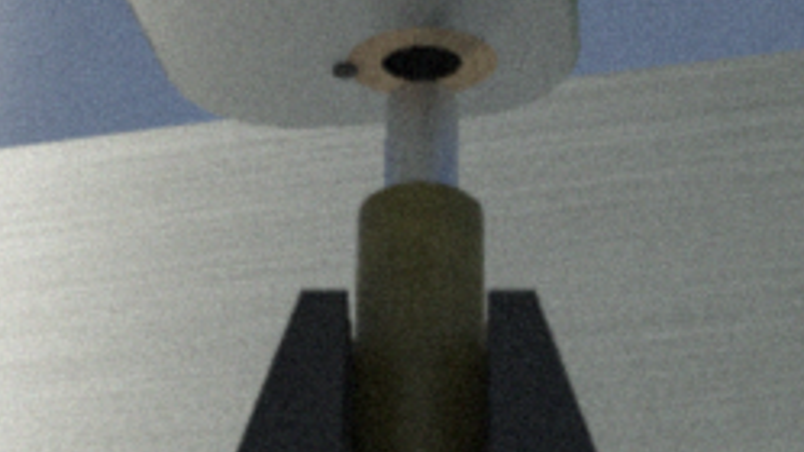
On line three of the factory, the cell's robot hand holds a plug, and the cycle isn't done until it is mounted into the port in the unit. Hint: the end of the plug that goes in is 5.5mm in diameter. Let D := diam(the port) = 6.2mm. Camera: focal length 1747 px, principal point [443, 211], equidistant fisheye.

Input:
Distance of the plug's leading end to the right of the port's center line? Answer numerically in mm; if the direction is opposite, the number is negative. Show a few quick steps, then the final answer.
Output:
Tip at [421, 93], port at [421, 63]
Gap along the axis ≈ 1.6 mm
Pushed straight in, it lands at [421, 74]
Its miss has a component of 0.6 px to the left
Scale that way ≈ 13.06 px/mm
Offset = 0.6 / 13.06 = 0.0 mm
Final answer: 0.0
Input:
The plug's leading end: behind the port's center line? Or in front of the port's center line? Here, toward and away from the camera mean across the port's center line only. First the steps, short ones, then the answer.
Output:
Tip at [421, 93], port at [421, 63]
Gap along the axis ≈ 1.6 mm
Pushed straight in, it lands at [421, 74]
Its miss has a component of 11.7 px away from the viewer
Scale that way ≈ 5.83 px/mm
Offset = 11.7 / 5.83 = 2.0 mm
Final answer: behind
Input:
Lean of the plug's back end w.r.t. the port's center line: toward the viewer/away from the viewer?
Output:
toward
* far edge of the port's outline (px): [422, 81]
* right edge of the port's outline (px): [462, 62]
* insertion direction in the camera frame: [-0.03, -0.93, 0.37]
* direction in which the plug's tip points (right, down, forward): [0.00, -0.85, 0.53]
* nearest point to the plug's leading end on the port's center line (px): [422, 82]
